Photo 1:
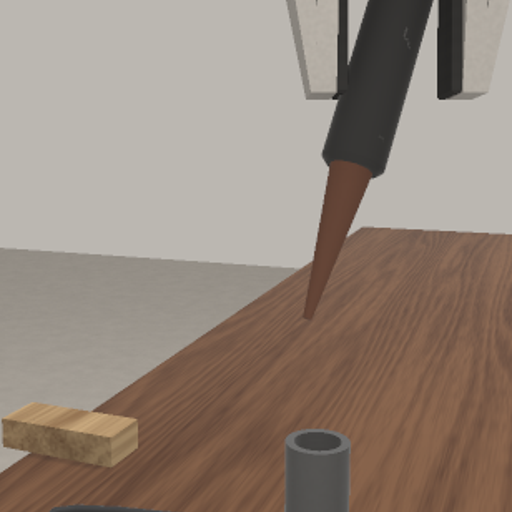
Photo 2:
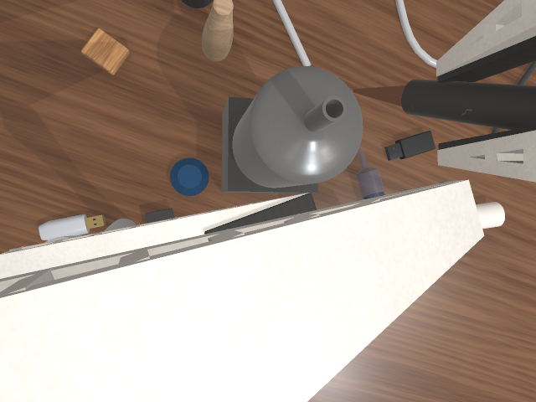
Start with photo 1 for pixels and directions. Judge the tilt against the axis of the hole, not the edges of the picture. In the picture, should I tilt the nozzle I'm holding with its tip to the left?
No

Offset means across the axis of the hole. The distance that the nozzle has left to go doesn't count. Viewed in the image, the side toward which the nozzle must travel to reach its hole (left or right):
Right

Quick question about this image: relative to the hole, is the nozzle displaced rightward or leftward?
It's displaced leftward.

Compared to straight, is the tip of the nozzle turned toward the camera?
Yes

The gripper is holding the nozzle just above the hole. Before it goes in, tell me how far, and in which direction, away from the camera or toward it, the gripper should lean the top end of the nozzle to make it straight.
22 degrees, toward the camera
